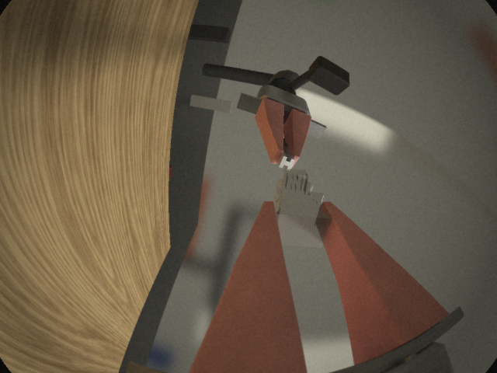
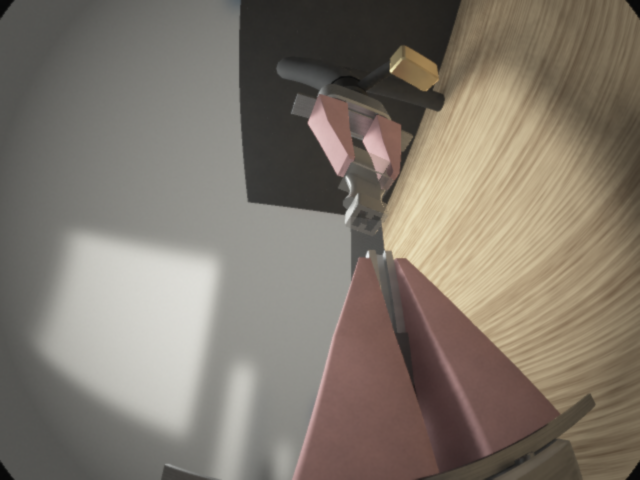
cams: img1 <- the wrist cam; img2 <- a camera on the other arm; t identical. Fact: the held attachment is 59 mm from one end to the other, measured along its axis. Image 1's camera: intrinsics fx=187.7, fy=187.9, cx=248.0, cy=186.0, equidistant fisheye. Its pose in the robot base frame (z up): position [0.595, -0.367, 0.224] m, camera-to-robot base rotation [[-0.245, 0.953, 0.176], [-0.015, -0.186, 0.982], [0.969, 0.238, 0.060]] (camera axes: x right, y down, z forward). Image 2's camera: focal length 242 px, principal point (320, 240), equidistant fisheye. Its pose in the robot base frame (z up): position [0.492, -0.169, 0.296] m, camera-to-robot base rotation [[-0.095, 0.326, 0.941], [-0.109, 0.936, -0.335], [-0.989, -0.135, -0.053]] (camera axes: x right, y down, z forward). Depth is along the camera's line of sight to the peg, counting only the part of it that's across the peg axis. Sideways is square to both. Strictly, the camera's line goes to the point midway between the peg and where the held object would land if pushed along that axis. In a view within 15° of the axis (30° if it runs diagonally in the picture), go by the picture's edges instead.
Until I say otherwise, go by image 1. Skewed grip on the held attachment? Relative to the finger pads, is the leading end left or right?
right

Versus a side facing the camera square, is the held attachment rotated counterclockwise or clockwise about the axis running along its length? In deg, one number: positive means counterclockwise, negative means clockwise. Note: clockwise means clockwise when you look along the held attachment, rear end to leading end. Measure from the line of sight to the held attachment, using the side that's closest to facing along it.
-16

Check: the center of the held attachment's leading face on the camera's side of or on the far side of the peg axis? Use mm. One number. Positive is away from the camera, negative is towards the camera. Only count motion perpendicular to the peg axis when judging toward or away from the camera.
+3.3

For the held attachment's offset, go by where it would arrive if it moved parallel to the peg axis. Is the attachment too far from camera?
Yes

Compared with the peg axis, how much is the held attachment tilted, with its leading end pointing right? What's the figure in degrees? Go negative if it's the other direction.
+8

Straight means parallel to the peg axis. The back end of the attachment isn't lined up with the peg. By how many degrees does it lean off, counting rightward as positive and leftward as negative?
-8°

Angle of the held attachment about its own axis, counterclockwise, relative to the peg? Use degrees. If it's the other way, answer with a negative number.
+17

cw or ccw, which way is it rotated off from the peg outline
ccw
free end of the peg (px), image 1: (286, 163)
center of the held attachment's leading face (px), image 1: (293, 179)
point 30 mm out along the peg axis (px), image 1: (294, 179)
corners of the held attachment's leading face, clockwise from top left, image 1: (283, 167), (307, 170), (303, 190), (281, 188)
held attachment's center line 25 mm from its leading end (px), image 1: (296, 197)
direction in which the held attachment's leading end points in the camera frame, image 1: [0.14, -0.50, 0.85]
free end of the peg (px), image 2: (377, 257)
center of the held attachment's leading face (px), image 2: (366, 221)
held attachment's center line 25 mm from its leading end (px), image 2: (365, 193)
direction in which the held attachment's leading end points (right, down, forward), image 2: [-0.13, 0.74, -0.66]
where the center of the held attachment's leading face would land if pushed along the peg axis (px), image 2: (371, 260)
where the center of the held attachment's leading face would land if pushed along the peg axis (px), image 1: (288, 166)

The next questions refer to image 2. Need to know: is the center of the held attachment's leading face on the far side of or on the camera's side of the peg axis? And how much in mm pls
1.7 mm to the far side

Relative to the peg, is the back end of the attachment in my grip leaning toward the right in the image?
Yes

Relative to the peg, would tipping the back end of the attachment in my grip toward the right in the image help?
No
